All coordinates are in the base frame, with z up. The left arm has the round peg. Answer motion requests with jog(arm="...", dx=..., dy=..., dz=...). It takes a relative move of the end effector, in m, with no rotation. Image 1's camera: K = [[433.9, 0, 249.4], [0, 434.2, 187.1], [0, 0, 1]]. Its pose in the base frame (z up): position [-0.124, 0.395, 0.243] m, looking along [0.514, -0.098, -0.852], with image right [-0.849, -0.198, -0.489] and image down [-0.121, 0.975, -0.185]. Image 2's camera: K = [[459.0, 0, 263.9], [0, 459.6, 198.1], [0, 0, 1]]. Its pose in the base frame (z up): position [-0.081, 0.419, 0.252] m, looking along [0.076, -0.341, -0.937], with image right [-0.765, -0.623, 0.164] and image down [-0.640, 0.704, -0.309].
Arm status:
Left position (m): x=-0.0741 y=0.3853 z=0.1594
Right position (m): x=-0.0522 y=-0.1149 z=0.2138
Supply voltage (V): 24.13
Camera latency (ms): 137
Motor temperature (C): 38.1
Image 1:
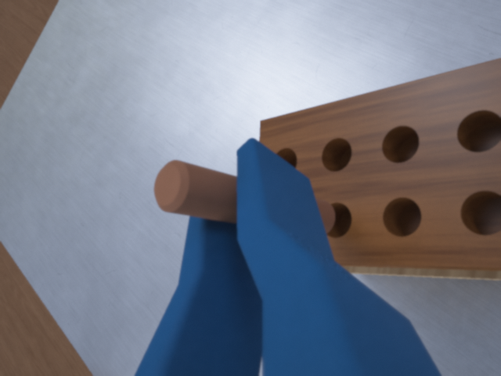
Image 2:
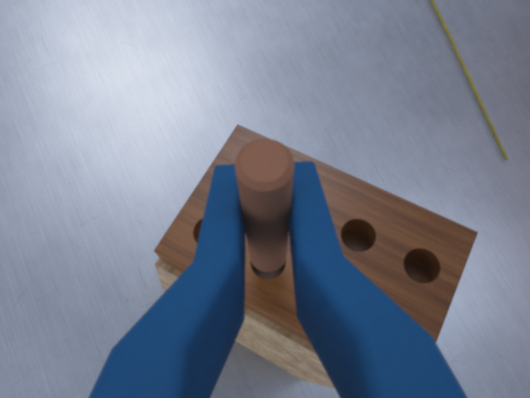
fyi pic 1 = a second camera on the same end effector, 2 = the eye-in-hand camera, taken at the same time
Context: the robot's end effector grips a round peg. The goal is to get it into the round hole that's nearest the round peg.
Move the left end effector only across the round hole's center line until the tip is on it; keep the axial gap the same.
jog(arm="left", dx=0.0006, dy=-0.0004, dz=-0.0001)
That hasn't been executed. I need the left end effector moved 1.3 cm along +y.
jog(arm="left", dx=0.0000, dy=0.0130, dz=0.0000)
